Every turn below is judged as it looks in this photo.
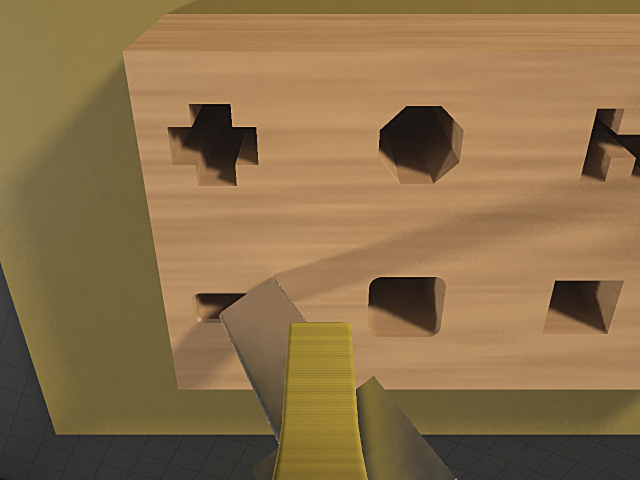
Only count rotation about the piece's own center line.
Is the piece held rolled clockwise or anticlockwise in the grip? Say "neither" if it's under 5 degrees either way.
anticlockwise

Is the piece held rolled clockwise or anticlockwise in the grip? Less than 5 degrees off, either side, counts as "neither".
anticlockwise

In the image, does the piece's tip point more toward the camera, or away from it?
away
